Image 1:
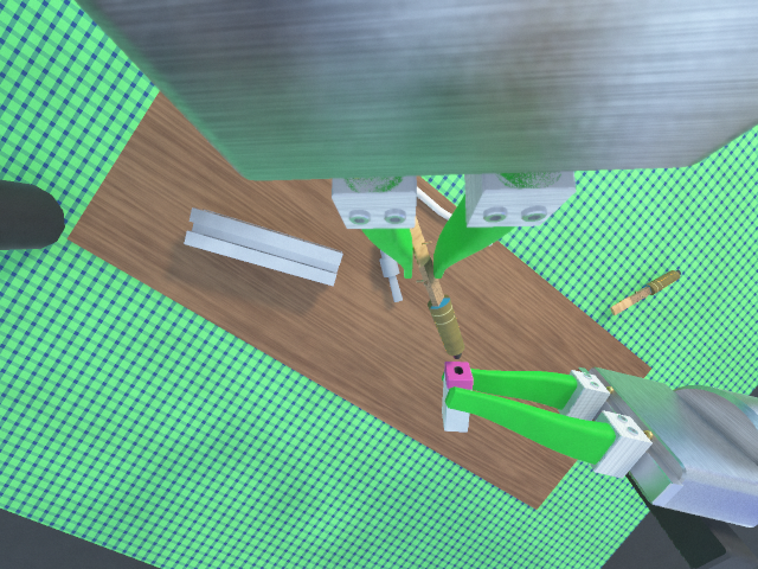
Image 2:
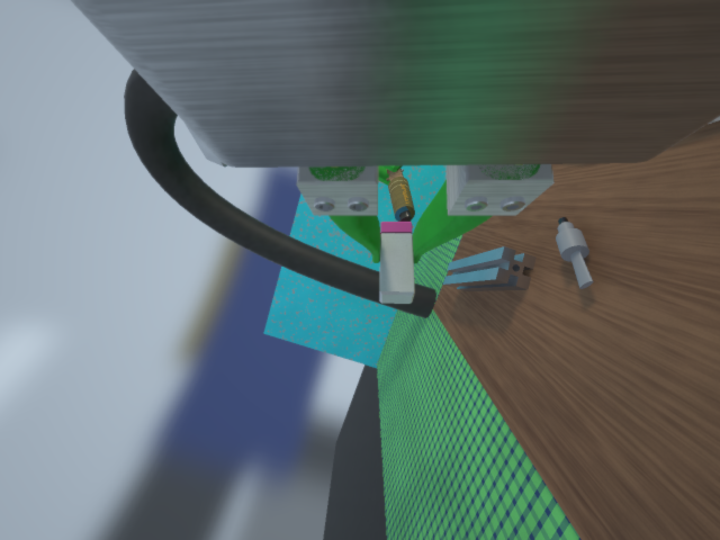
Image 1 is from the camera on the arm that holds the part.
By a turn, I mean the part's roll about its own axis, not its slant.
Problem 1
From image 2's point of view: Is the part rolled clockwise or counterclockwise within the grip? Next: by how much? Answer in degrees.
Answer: Counterclockwise, 27°

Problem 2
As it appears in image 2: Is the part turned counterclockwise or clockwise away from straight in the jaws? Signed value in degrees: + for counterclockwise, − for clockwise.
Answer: 27
